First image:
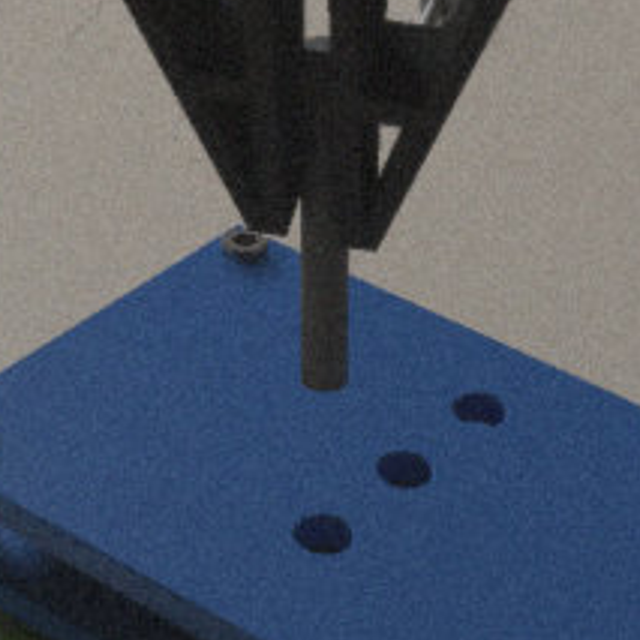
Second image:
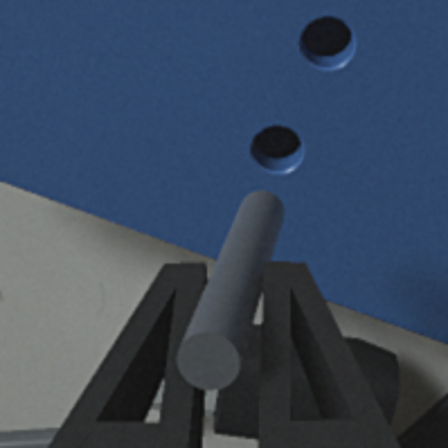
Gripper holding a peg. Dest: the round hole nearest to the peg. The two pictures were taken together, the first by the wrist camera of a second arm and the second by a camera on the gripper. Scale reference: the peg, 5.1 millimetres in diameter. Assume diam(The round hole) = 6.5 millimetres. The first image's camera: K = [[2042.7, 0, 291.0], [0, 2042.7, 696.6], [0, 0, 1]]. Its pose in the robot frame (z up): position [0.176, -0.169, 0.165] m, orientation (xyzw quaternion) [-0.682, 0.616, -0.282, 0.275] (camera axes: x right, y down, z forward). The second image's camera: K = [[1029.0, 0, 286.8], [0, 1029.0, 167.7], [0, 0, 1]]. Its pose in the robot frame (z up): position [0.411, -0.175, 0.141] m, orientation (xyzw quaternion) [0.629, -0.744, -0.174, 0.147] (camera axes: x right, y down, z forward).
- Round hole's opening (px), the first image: (324, 534)
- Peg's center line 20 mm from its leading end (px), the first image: (324, 199)
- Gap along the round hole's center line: 19.3 mm
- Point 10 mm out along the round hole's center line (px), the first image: (329, 462)
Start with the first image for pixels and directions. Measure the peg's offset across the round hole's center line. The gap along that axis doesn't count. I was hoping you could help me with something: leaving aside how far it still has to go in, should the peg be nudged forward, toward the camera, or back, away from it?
forward
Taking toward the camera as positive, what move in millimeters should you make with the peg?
1.7 mm
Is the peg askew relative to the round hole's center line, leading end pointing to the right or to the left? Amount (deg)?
Right, 4°
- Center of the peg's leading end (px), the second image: (262, 212)
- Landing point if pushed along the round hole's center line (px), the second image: (265, 139)
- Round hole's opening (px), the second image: (277, 150)
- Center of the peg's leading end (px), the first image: (324, 382)
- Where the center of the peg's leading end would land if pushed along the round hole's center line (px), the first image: (314, 523)
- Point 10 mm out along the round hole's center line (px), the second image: (276, 185)
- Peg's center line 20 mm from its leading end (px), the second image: (236, 283)
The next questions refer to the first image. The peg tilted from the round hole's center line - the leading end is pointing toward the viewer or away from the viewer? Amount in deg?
Toward, 10°
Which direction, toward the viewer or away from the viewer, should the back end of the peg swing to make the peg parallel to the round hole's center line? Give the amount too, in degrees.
Toward, 10°
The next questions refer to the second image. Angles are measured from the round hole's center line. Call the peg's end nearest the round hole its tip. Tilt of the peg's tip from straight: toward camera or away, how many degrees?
Away, 9°
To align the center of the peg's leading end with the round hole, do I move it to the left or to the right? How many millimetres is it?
Right, 1.6 mm
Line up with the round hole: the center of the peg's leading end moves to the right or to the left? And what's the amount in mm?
Right, 1.6 mm
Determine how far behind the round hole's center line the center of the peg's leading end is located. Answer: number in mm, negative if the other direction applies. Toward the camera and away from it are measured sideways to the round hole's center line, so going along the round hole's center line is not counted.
-1.4
